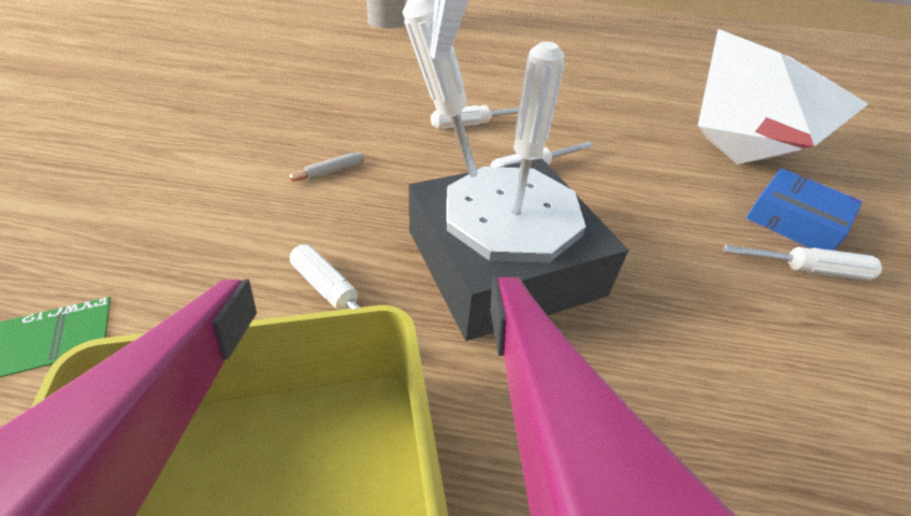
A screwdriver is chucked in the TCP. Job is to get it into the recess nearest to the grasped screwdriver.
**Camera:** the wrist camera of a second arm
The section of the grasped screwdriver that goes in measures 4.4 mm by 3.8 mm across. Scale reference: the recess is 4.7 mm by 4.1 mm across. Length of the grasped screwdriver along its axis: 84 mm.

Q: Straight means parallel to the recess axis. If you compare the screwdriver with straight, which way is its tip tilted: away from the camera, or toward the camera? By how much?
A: Away from the camera, 11 degrees
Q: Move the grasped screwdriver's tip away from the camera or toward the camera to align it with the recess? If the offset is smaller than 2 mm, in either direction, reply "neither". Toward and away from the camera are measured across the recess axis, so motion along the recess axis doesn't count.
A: neither
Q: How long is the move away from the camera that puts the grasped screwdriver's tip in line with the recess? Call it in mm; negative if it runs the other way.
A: -0.6
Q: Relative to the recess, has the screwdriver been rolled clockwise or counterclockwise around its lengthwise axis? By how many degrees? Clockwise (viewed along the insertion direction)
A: Can't tell exactly from this view: probably between 30 degrees clockwise and 17 degrees counterclockwise. I'd look again from closer, or from another side.
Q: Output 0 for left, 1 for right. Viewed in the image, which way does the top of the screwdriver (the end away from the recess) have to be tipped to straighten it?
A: 1
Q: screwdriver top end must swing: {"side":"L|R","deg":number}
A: {"side":"R","deg":17}
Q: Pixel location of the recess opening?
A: [469, 198]
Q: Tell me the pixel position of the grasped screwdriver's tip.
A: [474, 174]
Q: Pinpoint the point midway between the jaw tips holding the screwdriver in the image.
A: [430, 48]
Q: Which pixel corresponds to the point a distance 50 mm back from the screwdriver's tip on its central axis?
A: [445, 84]
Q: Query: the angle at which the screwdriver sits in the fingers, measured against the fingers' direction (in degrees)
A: 30 degrees
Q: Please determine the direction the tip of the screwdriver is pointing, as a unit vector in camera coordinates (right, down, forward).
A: [0.25, 0.57, 0.78]
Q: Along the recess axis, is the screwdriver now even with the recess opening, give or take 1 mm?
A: No
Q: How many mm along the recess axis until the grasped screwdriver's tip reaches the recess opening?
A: 13.9 mm
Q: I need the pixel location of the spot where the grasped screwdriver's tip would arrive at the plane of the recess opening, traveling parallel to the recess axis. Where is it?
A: [471, 198]
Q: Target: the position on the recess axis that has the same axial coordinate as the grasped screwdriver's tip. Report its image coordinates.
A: [471, 175]
